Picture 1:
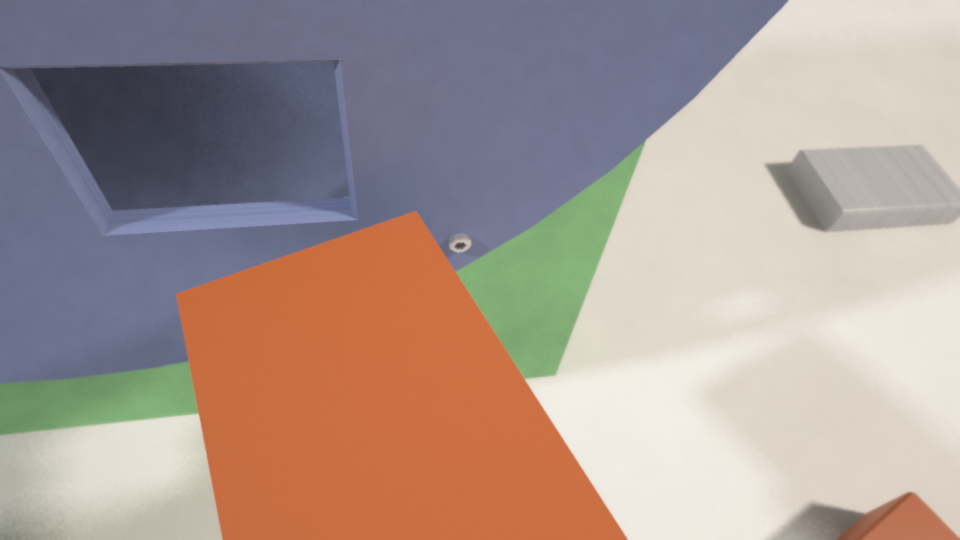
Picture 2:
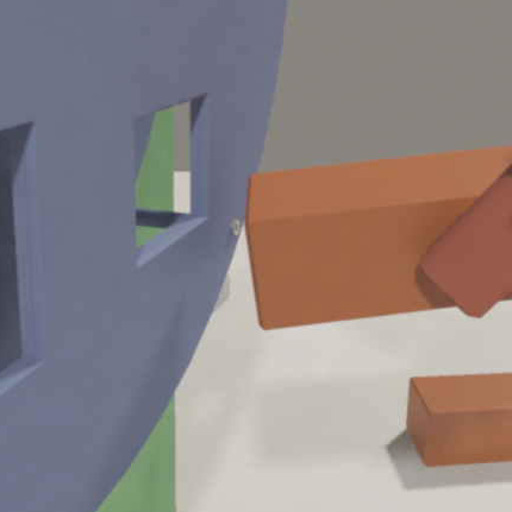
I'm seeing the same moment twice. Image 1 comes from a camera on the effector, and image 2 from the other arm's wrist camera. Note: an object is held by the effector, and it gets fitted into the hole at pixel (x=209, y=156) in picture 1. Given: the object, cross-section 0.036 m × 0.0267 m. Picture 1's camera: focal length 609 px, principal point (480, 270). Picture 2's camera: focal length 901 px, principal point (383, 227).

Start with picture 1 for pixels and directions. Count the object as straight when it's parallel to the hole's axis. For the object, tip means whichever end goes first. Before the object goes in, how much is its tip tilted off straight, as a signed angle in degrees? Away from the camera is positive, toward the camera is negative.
+12.2°
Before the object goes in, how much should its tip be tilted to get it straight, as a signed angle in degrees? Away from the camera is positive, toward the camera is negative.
-12.2°
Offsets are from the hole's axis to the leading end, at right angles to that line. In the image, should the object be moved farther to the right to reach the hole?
No
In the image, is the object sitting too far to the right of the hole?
Yes
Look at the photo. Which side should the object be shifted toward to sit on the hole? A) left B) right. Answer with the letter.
A
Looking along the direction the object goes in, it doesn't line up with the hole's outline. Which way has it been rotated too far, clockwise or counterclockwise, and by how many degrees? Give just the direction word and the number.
counterclockwise 5.1
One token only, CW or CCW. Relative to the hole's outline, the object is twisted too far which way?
CCW
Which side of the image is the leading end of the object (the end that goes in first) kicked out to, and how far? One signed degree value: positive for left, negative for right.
14.1°
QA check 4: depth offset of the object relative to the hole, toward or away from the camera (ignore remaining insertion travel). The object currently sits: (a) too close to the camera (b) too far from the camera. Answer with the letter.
b
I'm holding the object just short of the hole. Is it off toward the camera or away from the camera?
It's off away from the camera.
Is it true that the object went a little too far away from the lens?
Yes
